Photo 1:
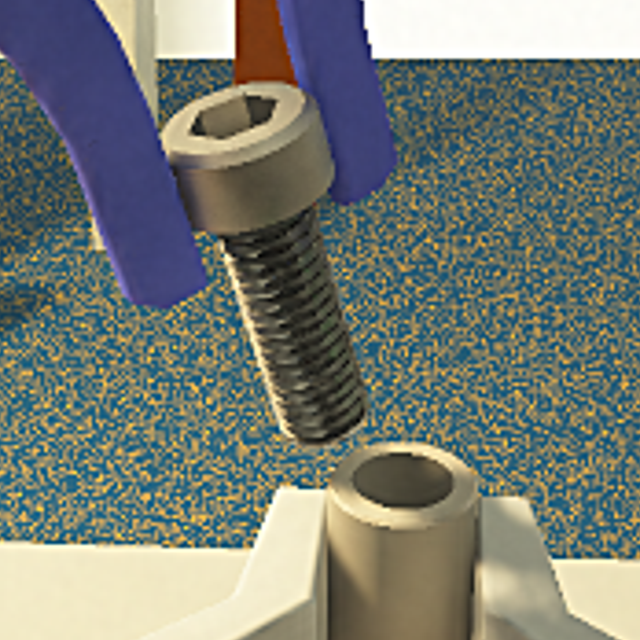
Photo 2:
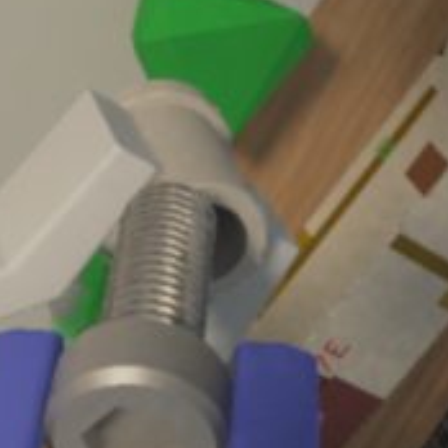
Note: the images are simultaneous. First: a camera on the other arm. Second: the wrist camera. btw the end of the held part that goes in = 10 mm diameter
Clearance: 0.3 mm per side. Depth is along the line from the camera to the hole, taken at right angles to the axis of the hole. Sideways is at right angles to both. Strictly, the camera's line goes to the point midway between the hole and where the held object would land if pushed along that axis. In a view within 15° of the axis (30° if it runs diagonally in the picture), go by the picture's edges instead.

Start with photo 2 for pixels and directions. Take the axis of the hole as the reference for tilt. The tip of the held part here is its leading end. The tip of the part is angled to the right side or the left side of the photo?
It is angled to the right side.
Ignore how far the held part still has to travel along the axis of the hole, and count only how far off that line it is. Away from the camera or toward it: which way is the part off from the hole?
toward
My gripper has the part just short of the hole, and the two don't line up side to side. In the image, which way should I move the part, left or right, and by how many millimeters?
Right, 2.0 mm
